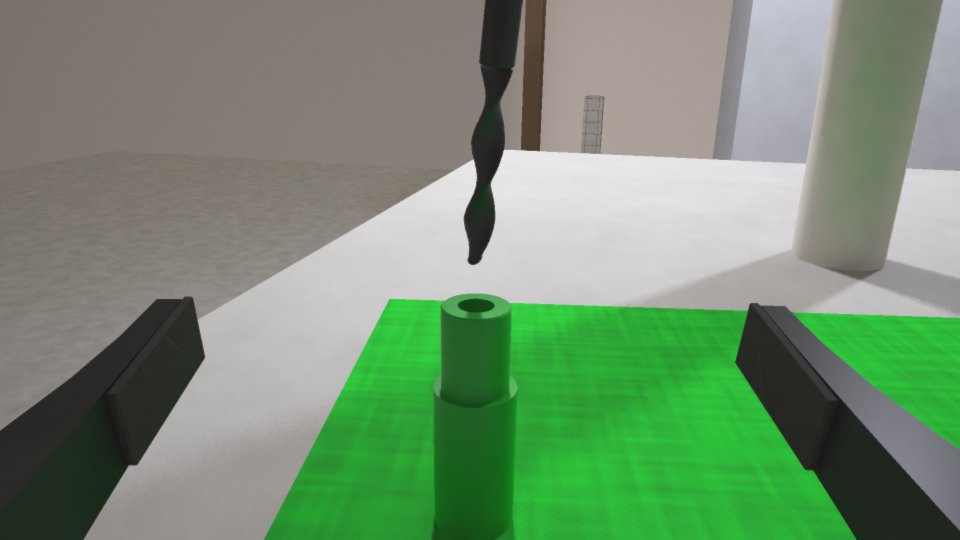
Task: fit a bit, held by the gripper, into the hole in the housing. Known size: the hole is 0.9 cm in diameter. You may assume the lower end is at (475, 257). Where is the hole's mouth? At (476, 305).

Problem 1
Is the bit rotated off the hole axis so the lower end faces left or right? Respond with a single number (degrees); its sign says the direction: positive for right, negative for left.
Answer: -5
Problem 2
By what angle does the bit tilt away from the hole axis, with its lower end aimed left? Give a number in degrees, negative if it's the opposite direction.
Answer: 5
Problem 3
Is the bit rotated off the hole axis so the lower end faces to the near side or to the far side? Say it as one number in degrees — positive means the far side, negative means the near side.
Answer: 11
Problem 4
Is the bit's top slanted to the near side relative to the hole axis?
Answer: yes
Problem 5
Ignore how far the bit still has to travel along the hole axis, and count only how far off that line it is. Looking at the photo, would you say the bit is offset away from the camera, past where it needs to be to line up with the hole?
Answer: Yes
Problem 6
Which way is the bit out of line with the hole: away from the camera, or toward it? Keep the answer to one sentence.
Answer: It is out of line away from the camera.
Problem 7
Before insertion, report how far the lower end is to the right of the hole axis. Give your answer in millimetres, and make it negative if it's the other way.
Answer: -0.4
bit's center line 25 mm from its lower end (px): (485, 162)
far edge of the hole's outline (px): (476, 298)
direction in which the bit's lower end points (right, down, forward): [-0.09, 0.86, 0.50]
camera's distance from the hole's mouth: 15.4 cm
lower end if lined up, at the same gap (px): (476, 265)
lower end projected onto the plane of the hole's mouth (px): (474, 296)
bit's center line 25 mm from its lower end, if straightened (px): (476, 155)
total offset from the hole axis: 6.2 mm
